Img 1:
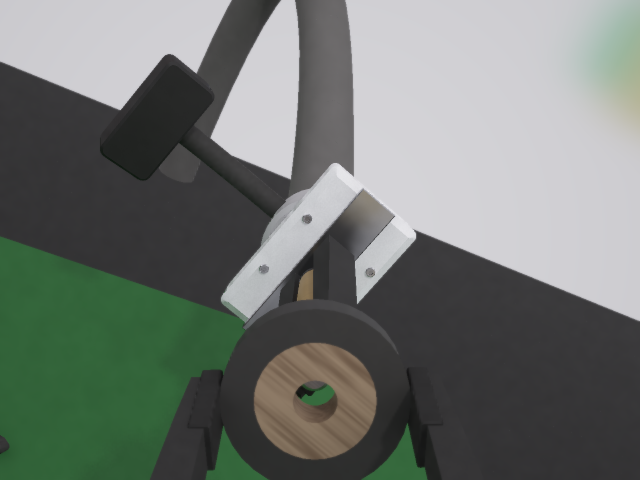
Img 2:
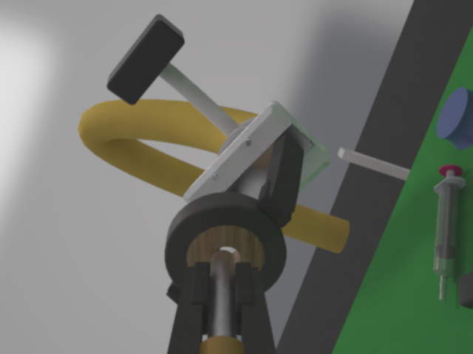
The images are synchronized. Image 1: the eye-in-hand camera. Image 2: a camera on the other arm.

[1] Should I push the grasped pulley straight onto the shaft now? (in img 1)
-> No. Swing the grasped pulley's rear end 2° to the far side, pivoting on its leading end. Move the grasped pulley 2.0 mm to the near side. Then guide it straight on.
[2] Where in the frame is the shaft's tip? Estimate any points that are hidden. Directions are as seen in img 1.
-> (314, 377)
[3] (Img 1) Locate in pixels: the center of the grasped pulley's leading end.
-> (315, 385)
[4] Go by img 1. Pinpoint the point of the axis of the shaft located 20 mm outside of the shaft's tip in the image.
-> (313, 408)
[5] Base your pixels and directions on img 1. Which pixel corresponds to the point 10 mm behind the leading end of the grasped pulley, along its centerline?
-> (315, 399)
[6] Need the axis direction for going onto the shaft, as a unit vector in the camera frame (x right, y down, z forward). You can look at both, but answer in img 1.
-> [0.01, -0.18, 0.98]
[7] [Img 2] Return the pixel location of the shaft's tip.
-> (222, 257)
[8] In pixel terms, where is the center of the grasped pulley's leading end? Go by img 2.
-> (226, 258)
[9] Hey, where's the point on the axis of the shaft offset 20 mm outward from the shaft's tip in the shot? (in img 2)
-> (223, 232)
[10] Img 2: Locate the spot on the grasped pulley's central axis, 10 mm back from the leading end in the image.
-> (225, 245)
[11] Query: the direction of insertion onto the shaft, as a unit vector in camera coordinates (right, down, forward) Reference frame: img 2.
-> [0.01, 0.42, -0.91]
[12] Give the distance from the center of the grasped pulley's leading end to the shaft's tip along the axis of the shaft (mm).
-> 1.2
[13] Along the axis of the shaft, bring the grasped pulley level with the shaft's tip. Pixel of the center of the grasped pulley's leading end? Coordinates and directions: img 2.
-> (226, 260)
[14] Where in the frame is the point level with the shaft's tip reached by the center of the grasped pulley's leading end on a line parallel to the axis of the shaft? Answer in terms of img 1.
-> (315, 383)
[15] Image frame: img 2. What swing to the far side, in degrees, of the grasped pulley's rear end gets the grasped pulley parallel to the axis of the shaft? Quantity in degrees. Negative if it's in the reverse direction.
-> 1
